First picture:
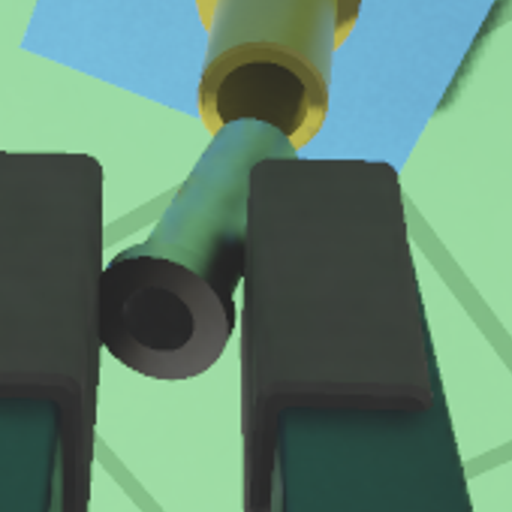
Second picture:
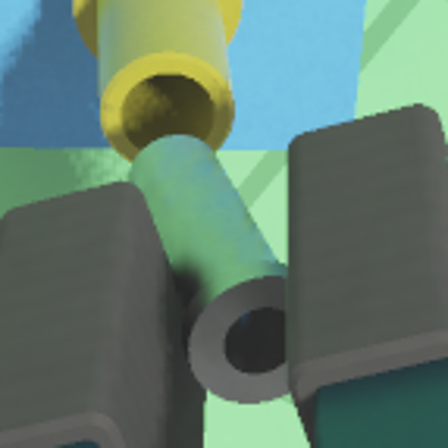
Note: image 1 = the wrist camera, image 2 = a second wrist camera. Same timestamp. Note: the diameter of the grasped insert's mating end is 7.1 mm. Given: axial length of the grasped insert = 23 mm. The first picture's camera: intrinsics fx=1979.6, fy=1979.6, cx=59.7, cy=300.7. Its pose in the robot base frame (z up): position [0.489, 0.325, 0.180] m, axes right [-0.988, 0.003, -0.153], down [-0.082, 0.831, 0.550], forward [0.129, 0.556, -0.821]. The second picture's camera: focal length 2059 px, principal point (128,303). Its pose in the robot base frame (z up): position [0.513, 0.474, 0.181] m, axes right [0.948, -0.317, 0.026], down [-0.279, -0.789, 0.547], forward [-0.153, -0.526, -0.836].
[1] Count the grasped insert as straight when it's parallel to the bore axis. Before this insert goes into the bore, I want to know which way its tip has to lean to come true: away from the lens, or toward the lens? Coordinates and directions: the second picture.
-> Toward the lens
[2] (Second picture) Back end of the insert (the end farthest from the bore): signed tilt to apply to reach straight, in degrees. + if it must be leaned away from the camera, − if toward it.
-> 2°
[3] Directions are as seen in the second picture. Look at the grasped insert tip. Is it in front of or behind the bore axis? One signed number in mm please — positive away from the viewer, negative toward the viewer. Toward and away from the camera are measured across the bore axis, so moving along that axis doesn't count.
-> +0.1
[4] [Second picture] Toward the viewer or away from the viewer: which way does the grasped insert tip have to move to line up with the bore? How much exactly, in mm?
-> 0.1 mm toward
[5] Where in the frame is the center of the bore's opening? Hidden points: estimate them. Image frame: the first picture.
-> (262,103)
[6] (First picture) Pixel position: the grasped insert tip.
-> (253,161)
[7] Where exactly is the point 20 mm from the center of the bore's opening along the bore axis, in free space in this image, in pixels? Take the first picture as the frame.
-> (242,233)
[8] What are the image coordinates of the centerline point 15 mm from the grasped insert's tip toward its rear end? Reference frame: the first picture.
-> (195,257)
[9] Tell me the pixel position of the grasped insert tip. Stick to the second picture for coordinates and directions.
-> (173,178)
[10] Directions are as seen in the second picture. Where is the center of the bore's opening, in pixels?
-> (167,115)
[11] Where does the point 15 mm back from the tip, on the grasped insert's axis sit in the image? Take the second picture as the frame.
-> (226,277)
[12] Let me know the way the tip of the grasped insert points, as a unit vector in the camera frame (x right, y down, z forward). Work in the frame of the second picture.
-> [-0.22, -0.50, 0.84]
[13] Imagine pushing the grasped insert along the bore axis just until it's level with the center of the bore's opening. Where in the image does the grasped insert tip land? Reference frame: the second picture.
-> (168,116)
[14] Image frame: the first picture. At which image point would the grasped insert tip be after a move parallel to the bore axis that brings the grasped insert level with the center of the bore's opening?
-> (262,101)
